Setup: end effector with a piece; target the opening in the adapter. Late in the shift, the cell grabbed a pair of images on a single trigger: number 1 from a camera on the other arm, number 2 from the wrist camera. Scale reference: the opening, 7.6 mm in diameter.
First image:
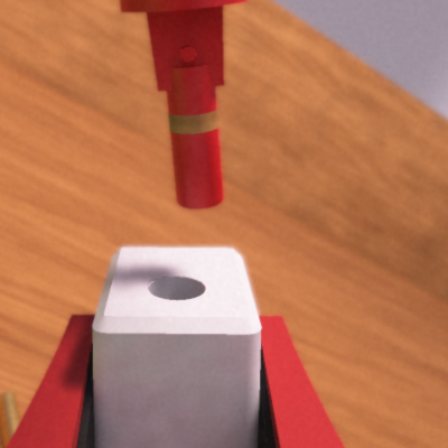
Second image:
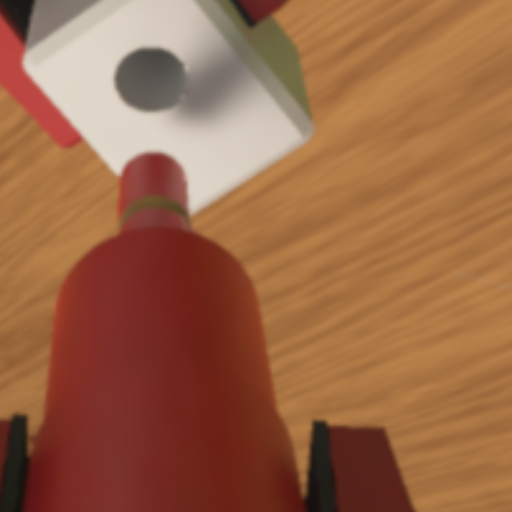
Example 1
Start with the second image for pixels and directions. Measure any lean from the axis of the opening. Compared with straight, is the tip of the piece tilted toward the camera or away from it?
The tip is tilted 7° away from the camera.

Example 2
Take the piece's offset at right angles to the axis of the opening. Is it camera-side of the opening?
No.

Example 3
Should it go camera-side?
Yes.
